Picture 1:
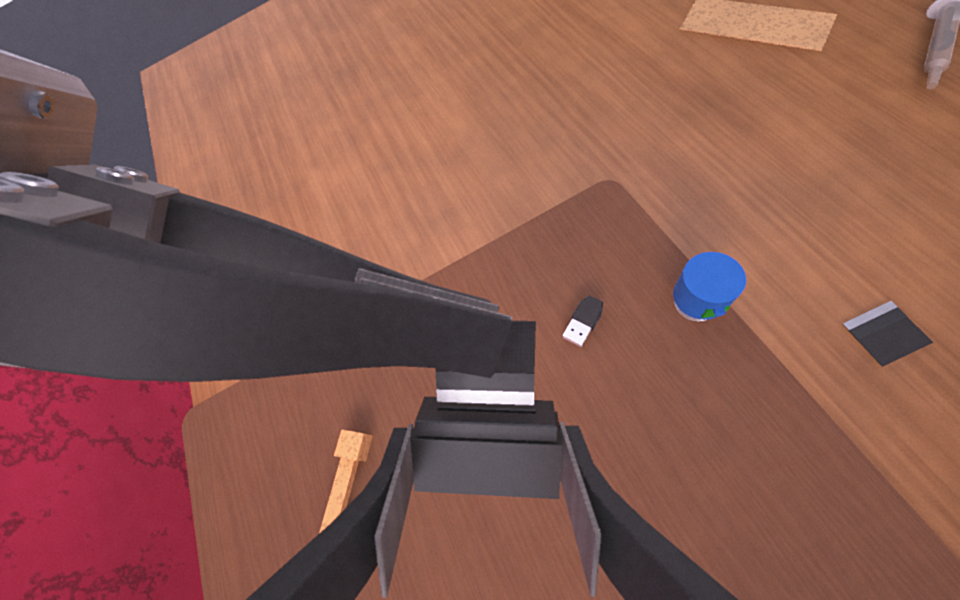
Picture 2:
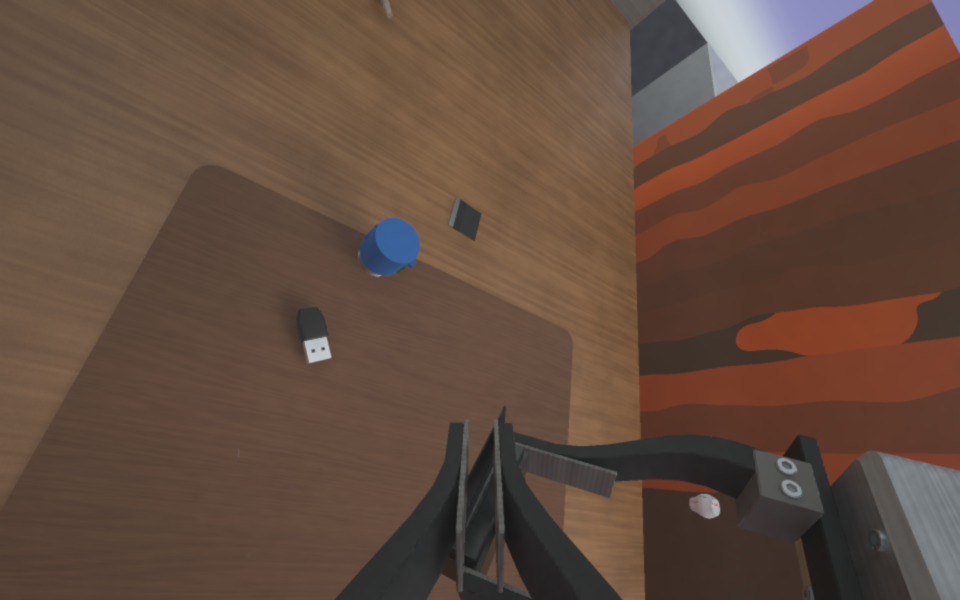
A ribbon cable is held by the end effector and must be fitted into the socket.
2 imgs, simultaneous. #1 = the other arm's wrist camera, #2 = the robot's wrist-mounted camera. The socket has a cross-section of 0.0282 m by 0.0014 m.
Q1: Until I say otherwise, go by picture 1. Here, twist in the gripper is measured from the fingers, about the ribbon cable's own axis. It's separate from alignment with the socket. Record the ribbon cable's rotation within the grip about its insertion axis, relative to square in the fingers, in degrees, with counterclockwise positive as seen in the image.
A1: -25°

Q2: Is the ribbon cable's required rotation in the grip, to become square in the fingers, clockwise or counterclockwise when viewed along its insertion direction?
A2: Counterclockwise
